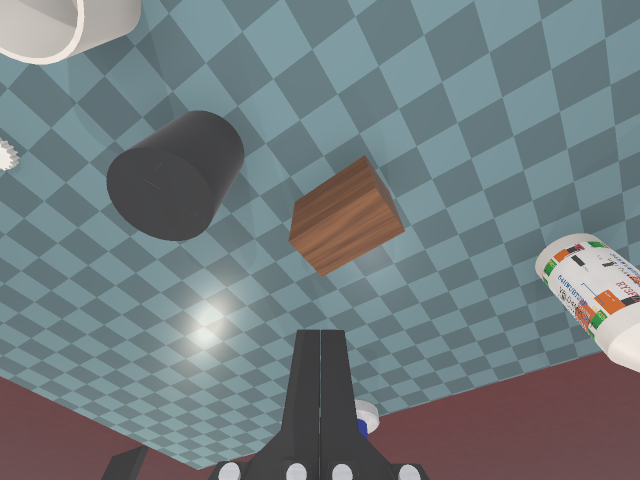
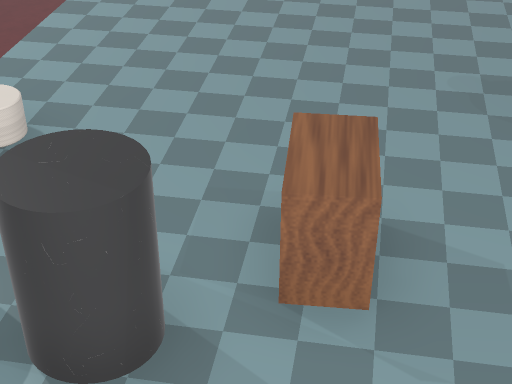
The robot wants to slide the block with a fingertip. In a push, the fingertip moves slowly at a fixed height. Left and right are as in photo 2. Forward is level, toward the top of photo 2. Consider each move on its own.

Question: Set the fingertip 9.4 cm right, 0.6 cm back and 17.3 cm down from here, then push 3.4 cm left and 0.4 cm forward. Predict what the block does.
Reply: It slides, and turns counterclockwise by about 25° (seen from above).

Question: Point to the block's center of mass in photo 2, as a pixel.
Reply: (329, 207)

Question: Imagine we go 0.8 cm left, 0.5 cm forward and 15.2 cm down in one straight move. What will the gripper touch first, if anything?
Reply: Nothing
